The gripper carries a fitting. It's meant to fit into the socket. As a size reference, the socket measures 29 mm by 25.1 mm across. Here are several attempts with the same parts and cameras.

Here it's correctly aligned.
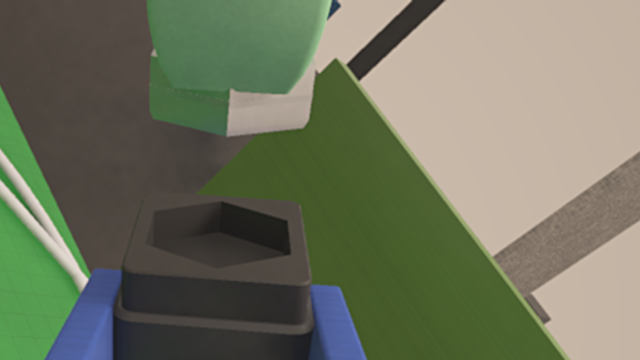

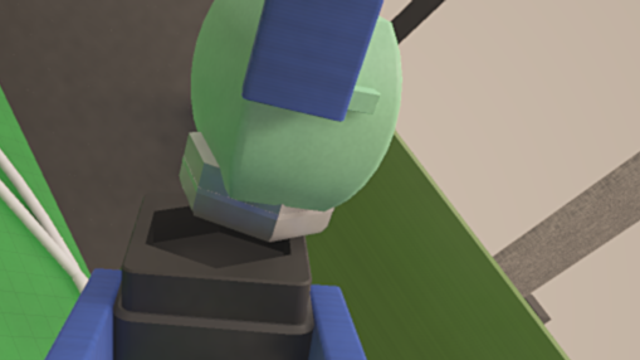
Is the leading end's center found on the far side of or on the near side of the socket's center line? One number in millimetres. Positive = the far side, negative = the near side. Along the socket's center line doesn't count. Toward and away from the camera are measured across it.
+4.6
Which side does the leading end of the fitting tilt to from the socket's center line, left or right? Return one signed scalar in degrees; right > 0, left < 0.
-9.8
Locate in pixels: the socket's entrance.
(219, 231)
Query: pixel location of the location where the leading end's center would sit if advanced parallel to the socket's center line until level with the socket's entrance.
(247, 223)

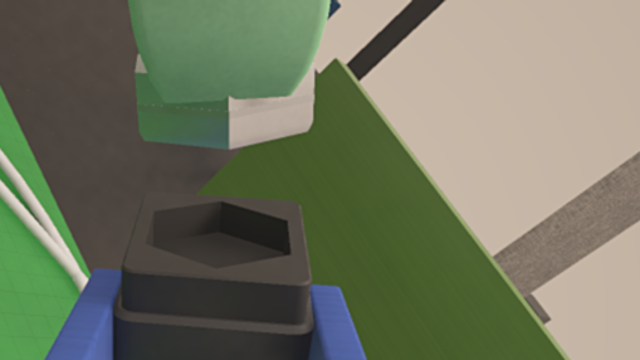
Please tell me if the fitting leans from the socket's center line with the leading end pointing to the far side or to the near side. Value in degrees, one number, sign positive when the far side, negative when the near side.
-2.0
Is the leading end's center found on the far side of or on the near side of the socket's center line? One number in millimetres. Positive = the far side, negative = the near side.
-10.5
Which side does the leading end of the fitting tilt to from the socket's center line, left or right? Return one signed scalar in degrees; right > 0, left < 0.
+5.4
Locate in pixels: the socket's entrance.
(219, 231)
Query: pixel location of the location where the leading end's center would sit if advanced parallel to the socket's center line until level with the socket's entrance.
(212, 257)

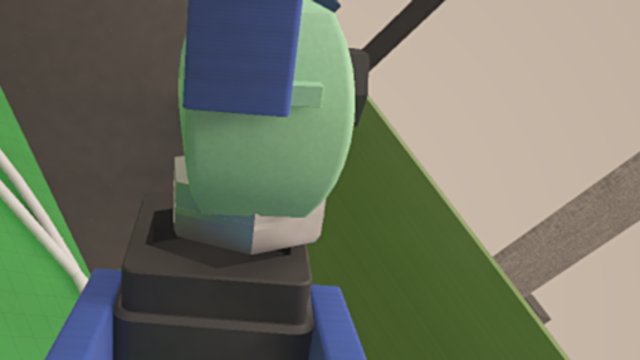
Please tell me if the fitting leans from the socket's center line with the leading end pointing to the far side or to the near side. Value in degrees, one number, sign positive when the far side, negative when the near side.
-3.4
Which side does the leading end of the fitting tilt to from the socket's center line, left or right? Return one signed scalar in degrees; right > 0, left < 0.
-0.1
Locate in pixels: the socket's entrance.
(219, 231)
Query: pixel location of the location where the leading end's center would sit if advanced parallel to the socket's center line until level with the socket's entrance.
(241, 233)

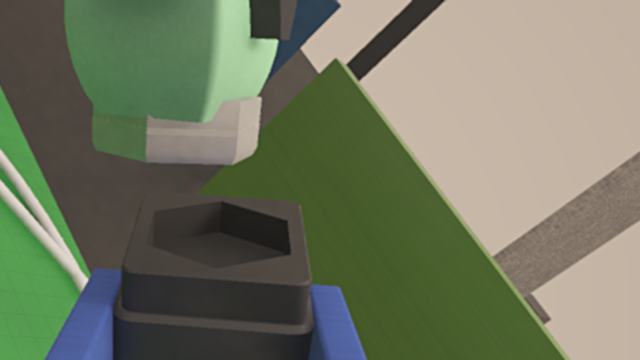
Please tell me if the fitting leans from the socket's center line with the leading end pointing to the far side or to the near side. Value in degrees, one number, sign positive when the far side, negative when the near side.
-11.0
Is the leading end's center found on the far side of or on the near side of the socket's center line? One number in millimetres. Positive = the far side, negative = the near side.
+0.6
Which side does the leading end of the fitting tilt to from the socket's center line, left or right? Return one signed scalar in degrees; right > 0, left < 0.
-0.6
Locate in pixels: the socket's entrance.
(219, 231)
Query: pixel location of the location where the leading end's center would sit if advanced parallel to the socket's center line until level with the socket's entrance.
(172, 227)

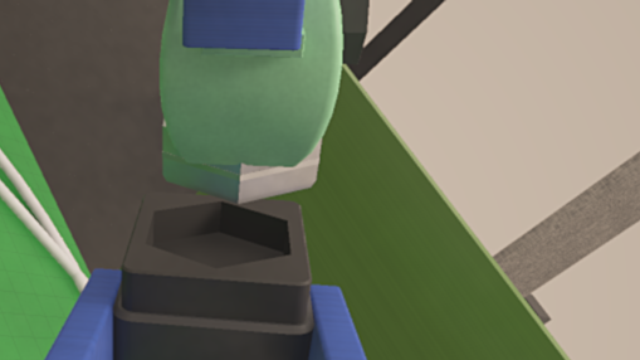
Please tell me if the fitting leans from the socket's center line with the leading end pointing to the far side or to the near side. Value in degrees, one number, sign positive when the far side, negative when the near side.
+6.0
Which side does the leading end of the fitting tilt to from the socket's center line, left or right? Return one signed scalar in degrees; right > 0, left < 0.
+0.9
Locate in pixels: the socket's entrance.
(219, 231)
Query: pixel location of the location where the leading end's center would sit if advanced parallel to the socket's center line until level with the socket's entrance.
(232, 232)

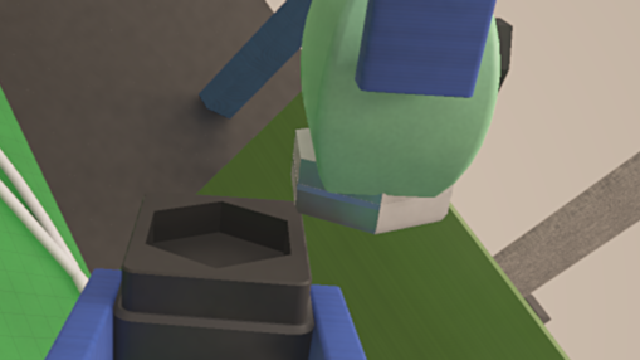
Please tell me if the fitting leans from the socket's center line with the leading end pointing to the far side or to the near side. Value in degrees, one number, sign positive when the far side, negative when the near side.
+1.0
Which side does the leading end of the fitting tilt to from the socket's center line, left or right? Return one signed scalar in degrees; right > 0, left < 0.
+1.0
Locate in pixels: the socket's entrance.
(219, 231)
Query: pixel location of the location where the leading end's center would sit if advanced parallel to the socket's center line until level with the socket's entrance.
(356, 237)

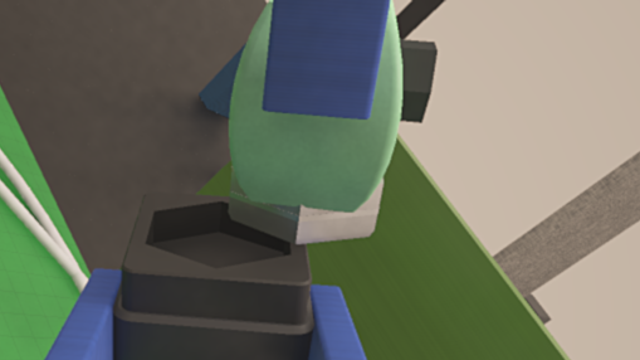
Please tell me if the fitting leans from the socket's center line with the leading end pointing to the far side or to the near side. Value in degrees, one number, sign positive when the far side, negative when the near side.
+0.4
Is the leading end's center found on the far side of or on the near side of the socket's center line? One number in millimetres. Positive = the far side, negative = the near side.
+4.1
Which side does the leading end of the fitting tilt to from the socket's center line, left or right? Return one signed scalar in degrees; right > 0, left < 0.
0.0
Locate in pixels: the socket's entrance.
(219, 231)
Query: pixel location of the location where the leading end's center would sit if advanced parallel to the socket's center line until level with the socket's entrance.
(299, 229)
